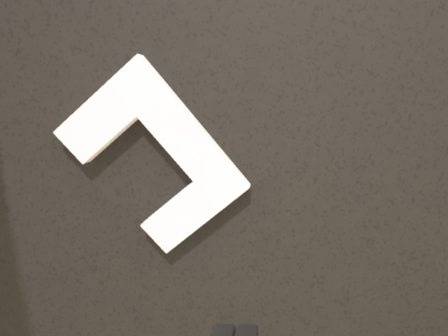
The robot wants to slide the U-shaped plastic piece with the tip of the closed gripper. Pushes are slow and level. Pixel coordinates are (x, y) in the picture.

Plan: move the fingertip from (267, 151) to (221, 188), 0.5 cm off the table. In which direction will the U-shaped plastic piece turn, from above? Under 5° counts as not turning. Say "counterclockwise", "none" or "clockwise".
clockwise
